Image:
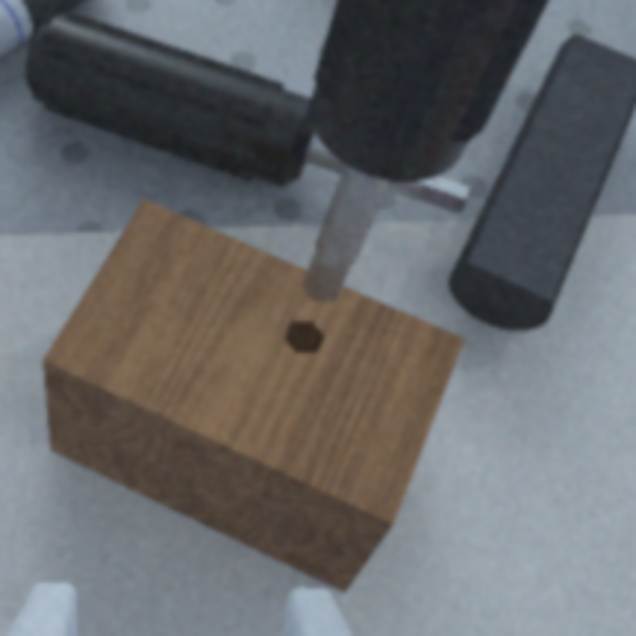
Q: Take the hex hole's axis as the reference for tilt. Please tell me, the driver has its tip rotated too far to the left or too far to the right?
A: Too far to the left.

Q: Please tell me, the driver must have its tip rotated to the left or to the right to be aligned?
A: To the right.

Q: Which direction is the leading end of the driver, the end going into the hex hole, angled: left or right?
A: left

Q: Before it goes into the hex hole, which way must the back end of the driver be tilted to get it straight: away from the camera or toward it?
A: The back end must be tilted 4° toward the camera.
